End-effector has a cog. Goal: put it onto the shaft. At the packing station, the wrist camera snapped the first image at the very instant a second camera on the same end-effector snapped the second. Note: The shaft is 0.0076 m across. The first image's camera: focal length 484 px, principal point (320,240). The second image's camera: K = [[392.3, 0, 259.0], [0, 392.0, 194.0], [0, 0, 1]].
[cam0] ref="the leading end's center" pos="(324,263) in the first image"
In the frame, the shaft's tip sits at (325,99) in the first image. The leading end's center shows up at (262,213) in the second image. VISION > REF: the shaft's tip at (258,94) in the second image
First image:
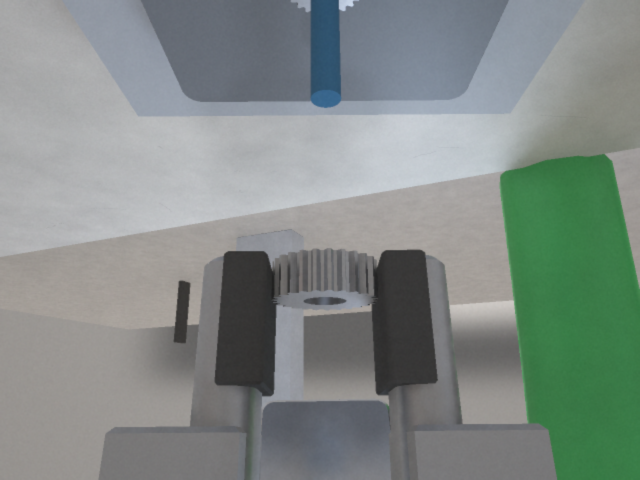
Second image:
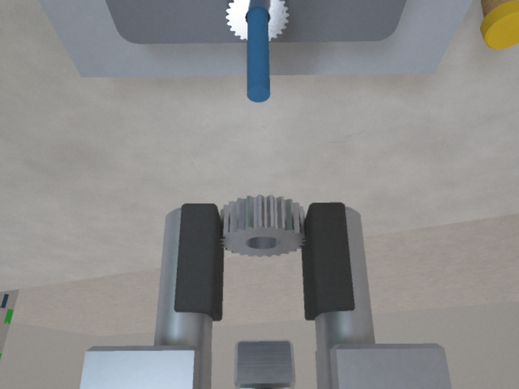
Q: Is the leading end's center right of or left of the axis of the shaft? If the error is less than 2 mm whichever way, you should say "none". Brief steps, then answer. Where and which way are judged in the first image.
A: Leading end at (324,263), shaft at (325,99)
Gap along the axis ≈ 42.3 mm
Pushed straight on, it lands at (323,98)
Its miss has a component of 2.8 px left
Scale that way ≈ 4.03 px/mm
Offset = 2.8 / 4.03 = 0.7 mm
Answer: none
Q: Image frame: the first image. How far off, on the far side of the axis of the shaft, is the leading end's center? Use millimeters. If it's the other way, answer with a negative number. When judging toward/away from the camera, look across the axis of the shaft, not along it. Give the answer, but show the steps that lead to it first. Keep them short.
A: The first image: leading end at (324,263), shaft at (325,99)
The second image: leading end at (262,213), shaft at (258,94)
Let g be the gap along the axis, d the offset away from the first image's camera, and s the offset to the right in the first image
s ≈ -0.7 mm
In the first image it looks 34.9 mm out along the axis: 0.83 g + 0.56 d = 34.9
In the second image it looks 31.6 mm out along the axis: 0.75 g - 0.67 d + 0.01 s = 31.6
Solving: g = 42.1 mm, d = -0.1 mm
Answer: -0.1
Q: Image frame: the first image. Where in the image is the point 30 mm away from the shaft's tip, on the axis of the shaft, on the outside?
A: (327,211)
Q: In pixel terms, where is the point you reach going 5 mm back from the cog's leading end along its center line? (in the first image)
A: (324,285)
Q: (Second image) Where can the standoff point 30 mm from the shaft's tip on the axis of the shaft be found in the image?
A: (259,174)
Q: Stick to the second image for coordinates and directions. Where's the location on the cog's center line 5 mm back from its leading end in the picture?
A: (262,230)
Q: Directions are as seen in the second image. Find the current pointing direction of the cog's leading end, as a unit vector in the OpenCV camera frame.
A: [-0.01, -0.89, 0.46]
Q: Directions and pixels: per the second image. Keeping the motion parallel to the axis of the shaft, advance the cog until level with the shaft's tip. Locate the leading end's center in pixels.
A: (260,95)
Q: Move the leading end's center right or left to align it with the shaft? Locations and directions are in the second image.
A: left
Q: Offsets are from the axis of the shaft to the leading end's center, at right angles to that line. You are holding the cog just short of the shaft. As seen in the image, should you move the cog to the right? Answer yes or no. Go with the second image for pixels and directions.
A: No
